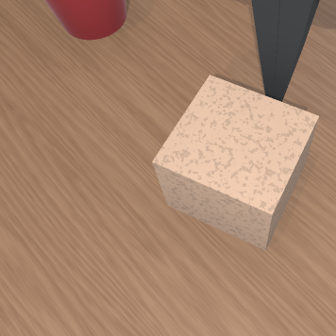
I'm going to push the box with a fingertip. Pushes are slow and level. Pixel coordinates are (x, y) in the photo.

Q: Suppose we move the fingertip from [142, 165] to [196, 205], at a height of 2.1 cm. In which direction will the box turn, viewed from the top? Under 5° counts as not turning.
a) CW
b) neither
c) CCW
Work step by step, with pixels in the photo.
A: In the photo, it goes mostly right.
The center of mass is at [238, 164]. Projected to the push's height, it's at [238, 169].
The push's line passes below the center of mass.
Pushing right, below the center of mass, turns it counterclockwise.
Answer: c
